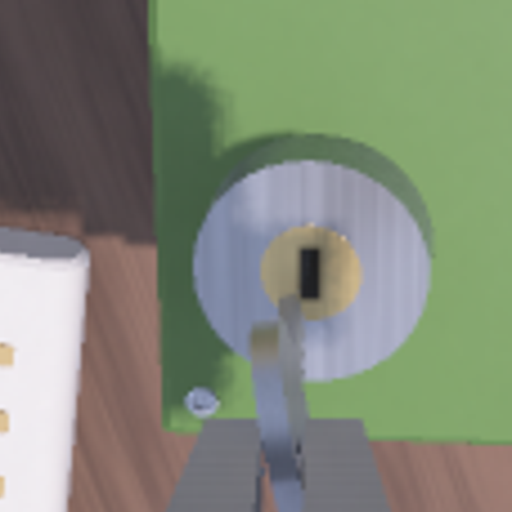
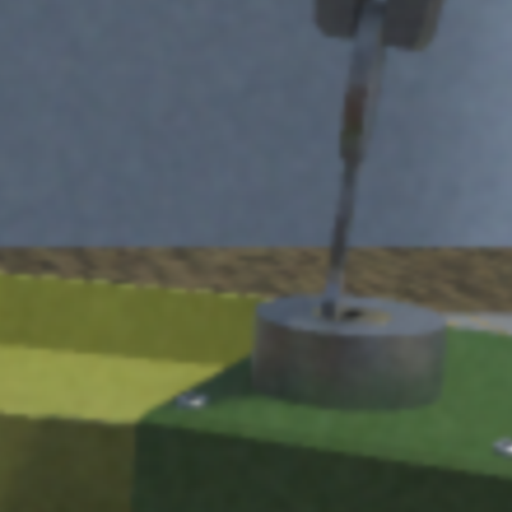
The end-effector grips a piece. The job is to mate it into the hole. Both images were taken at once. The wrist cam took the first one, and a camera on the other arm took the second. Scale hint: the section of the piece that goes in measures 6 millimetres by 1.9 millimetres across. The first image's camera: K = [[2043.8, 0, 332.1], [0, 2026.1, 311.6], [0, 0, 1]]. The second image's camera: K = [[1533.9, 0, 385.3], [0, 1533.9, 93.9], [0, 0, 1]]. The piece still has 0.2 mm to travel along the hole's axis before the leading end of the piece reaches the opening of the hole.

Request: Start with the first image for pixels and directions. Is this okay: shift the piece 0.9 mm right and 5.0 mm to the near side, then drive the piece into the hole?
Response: No. Swing the piece's back end 4.8° left, pivoting on its tip. Twist it 11.1° clockwise, as seen from its back end. Then make that move, and push it straight in.
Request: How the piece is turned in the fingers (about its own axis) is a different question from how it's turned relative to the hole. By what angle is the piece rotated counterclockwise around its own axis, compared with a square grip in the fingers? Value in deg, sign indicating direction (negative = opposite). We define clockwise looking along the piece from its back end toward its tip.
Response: 11.1
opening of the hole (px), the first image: (310, 273)
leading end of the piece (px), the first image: (293, 308)
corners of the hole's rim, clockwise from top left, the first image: (299, 245), (322, 246), (322, 299), (299, 299)
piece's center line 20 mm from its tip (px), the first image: (290, 376)
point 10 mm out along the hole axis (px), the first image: (302, 304)
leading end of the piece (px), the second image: (328, 316)
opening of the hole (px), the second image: (351, 314)
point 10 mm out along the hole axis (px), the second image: (356, 246)
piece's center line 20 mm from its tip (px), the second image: (350, 179)
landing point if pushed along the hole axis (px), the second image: (328, 318)
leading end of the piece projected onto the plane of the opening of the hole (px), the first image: (293, 308)
